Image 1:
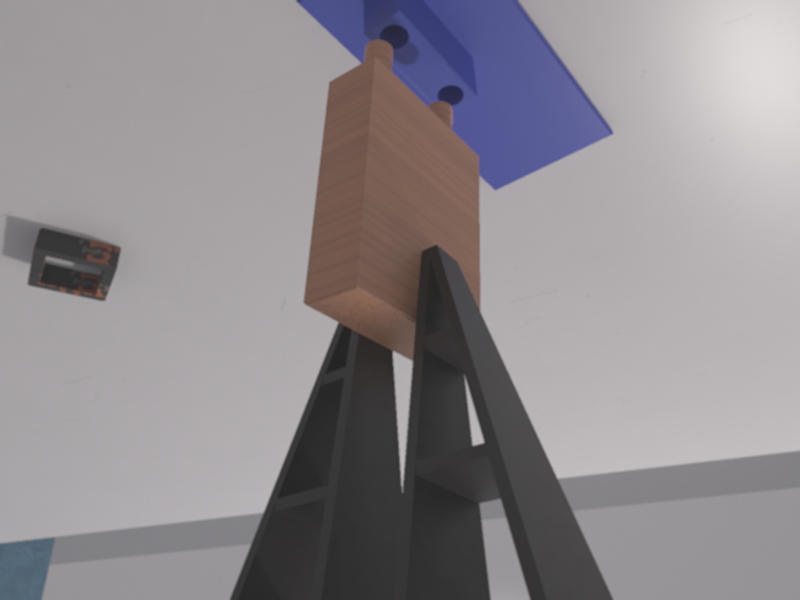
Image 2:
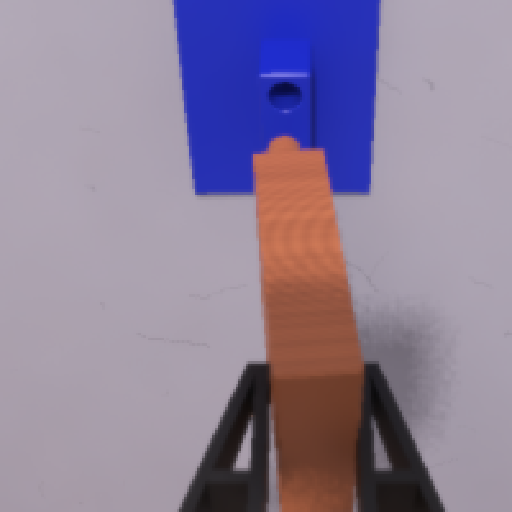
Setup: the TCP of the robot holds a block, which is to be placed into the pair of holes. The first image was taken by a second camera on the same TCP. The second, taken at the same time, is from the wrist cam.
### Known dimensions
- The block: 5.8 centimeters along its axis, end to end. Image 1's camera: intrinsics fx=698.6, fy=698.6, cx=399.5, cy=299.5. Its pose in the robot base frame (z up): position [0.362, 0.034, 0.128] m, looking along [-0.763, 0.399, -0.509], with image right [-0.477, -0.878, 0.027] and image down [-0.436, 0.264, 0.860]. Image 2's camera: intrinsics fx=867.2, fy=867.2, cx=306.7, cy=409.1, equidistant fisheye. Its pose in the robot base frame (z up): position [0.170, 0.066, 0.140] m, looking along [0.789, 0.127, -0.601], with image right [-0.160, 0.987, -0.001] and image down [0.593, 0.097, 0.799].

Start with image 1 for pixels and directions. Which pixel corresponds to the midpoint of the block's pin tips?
(410, 79)
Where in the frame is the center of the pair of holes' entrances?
(423, 68)
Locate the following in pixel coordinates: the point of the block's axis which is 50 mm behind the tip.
(400, 292)
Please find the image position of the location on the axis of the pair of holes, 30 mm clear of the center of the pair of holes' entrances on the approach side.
(430, 172)
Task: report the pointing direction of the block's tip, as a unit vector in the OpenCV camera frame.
[0.04, -0.89, 0.45]
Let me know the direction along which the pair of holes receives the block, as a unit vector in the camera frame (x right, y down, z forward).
[-0.03, -0.86, 0.51]
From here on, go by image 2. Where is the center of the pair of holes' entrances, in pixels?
(286, 143)
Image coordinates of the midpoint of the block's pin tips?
(284, 193)
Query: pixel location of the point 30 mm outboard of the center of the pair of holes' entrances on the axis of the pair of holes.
(282, 251)
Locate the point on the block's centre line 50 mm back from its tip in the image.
(312, 408)
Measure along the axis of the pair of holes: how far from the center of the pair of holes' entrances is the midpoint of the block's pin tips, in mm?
8.4 mm
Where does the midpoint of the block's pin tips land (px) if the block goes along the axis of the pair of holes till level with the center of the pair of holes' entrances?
(285, 166)
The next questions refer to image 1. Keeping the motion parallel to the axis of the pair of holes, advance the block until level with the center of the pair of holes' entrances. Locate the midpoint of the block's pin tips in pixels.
(409, 52)
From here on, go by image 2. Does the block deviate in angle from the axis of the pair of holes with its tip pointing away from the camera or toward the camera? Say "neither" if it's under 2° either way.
neither
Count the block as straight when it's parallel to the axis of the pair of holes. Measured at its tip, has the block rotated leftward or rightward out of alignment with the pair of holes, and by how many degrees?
Leftward, 6°
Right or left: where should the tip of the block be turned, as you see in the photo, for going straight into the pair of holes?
right
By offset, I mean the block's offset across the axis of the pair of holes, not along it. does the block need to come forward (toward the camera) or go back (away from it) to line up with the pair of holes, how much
forward, 5.3 mm
